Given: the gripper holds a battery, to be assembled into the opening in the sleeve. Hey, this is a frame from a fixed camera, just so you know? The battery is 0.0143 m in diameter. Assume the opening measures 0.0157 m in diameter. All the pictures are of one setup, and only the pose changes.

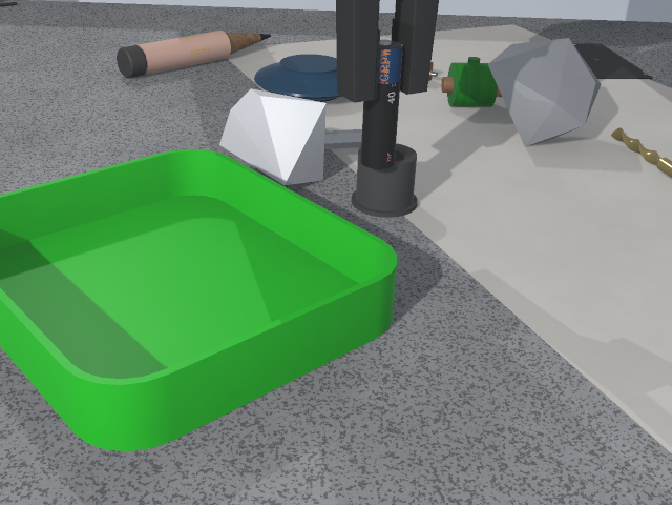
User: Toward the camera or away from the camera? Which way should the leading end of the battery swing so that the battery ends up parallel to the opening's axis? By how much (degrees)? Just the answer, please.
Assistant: 0 deg

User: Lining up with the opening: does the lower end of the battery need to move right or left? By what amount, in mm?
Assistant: right, 4 mm

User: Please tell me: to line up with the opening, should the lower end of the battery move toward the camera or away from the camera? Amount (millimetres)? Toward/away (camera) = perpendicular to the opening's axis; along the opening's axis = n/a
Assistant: away, 13 mm
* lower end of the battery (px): (377, 163)
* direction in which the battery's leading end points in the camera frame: [-0.03, 0.87, 0.49]

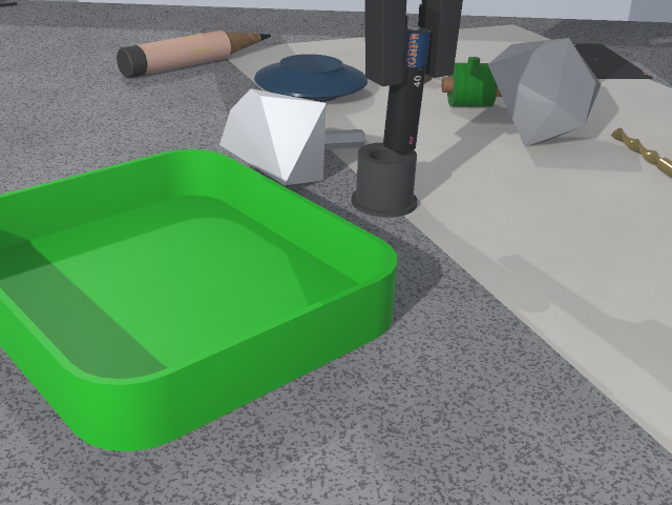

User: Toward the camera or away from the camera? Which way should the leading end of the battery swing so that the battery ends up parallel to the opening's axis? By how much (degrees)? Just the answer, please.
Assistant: away, 3 deg

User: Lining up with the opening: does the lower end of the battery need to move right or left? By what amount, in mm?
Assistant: left, 5 mm

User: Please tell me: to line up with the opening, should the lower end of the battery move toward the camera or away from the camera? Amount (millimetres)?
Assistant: toward, 1 mm
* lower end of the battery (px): (399, 146)
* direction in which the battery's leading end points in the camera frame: [-0.08, 0.89, 0.45]

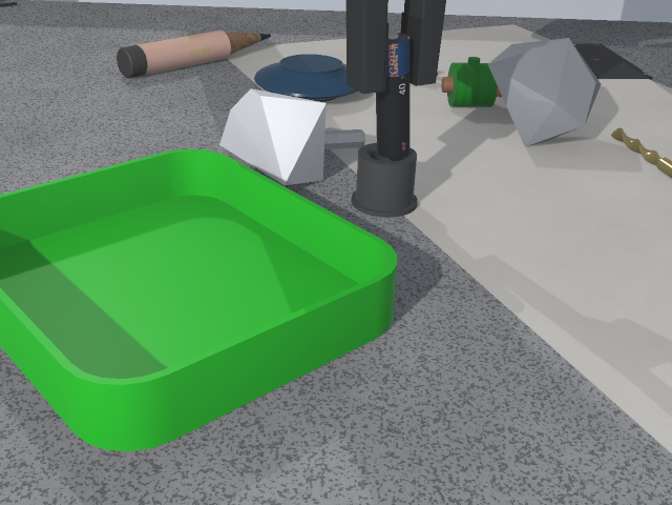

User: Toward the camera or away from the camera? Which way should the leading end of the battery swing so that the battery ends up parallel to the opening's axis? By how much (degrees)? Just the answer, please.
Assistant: toward, 3 deg

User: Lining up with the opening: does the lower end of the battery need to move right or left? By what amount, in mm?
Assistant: left, 3 mm

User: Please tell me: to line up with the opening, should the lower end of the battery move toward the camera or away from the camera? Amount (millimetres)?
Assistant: 0 mm
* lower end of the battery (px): (393, 151)
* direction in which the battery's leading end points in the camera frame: [0.05, 0.85, 0.53]

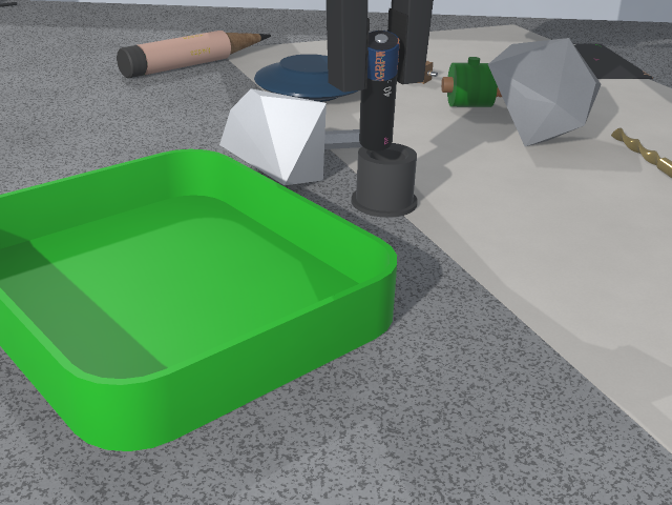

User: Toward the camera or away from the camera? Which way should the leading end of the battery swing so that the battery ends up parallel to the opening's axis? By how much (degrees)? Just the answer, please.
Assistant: toward, 19 deg

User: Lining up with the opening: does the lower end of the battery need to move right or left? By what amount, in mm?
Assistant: right, 5 mm

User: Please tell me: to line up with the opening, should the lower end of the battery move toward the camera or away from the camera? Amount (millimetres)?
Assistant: away, 2 mm
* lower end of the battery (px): (375, 140)
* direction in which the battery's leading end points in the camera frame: [0.00, 0.67, 0.74]

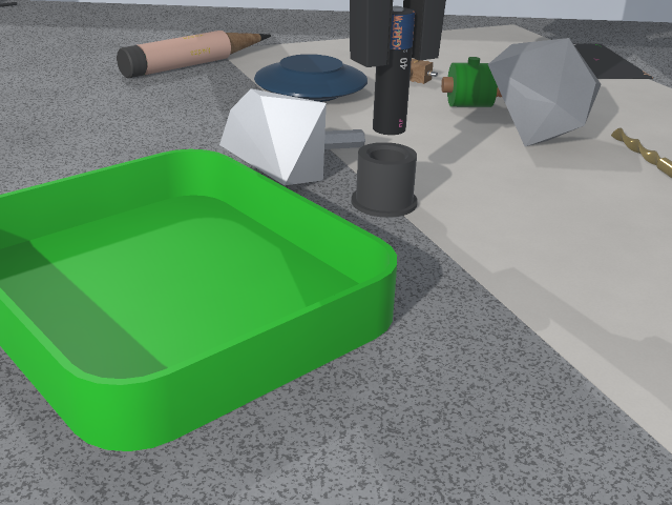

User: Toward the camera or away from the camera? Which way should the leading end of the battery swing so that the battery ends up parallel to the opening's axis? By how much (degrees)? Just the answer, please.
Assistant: 0 deg

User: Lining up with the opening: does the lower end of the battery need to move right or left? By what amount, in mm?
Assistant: 0 mm

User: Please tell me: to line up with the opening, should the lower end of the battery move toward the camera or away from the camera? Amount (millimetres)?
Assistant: 0 mm
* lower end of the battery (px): (389, 129)
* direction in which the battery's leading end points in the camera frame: [-0.03, 0.87, 0.49]

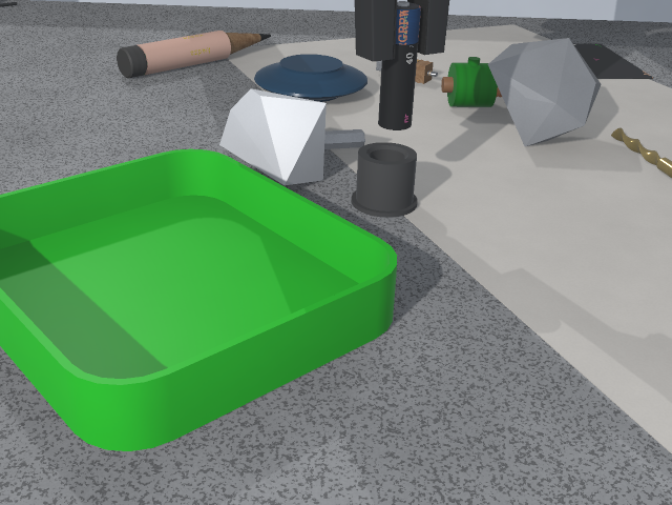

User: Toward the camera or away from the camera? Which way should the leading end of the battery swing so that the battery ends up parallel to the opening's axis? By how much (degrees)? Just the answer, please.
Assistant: 0 deg

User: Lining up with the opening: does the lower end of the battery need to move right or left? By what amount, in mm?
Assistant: left, 2 mm

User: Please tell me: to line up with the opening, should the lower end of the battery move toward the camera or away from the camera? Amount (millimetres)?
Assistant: toward, 1 mm
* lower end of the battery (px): (394, 125)
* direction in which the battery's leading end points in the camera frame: [-0.03, 0.87, 0.49]

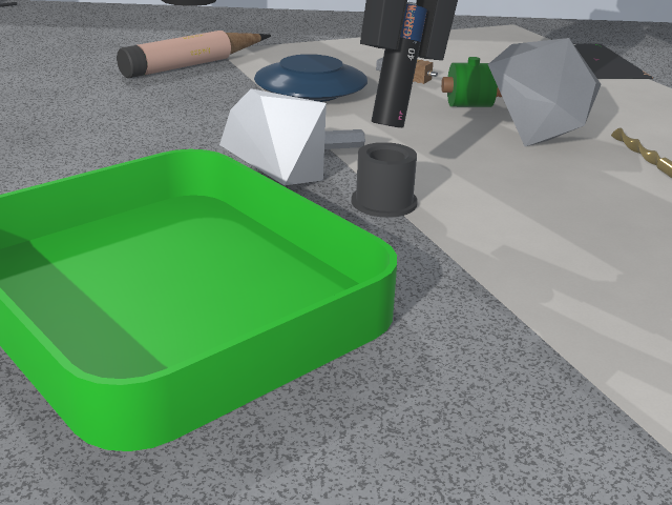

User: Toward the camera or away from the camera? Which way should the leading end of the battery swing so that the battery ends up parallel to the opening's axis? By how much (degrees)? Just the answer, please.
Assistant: away, 18 deg

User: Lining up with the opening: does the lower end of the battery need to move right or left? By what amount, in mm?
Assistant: right, 1 mm

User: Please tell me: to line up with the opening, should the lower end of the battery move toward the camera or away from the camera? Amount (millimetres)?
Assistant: toward, 2 mm
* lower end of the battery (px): (387, 125)
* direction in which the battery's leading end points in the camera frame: [-0.18, 0.96, 0.19]

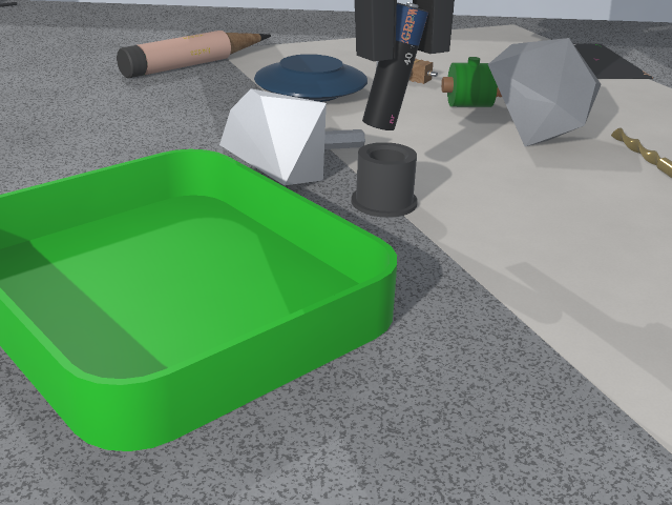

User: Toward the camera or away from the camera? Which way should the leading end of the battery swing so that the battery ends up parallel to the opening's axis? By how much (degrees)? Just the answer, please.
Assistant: away, 10 deg

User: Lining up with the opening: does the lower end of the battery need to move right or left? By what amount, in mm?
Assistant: right, 5 mm

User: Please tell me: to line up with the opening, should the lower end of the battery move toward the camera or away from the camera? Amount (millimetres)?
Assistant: away, 2 mm
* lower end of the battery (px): (378, 125)
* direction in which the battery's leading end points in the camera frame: [-0.25, 0.91, 0.34]
